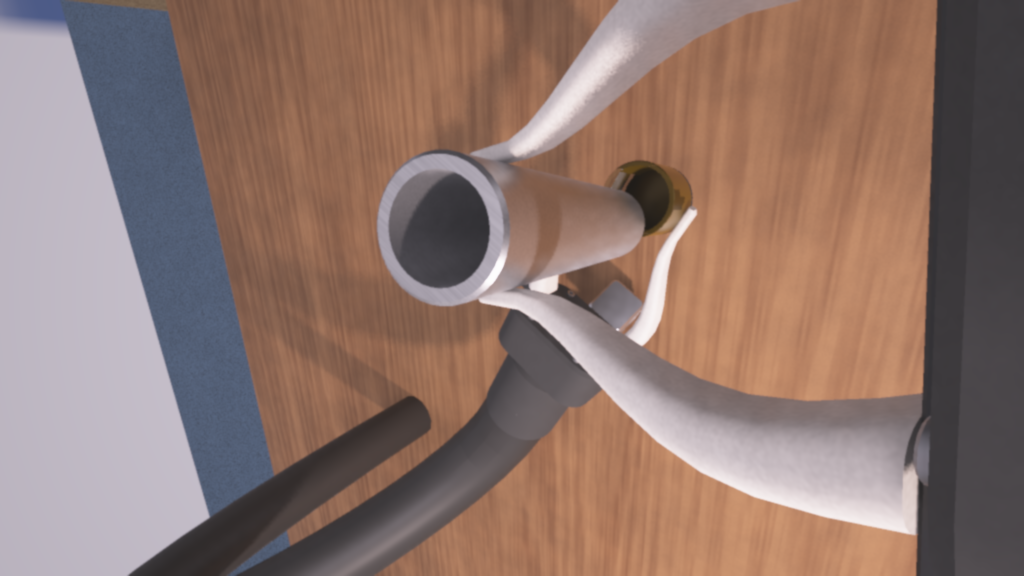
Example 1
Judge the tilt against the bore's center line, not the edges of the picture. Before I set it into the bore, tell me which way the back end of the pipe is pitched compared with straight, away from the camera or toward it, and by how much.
Toward the camera by 8.7°
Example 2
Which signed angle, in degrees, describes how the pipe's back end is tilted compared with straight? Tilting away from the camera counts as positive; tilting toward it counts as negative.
-8.7°
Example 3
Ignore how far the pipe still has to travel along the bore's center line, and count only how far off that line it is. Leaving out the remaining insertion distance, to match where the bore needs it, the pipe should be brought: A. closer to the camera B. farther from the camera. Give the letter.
A
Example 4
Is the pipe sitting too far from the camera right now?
Yes
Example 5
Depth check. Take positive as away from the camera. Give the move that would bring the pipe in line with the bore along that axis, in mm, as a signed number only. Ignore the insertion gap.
-5.9
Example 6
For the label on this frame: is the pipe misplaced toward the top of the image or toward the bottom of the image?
Bottom
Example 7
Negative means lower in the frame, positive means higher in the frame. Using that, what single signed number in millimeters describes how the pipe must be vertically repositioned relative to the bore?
+9.9 mm
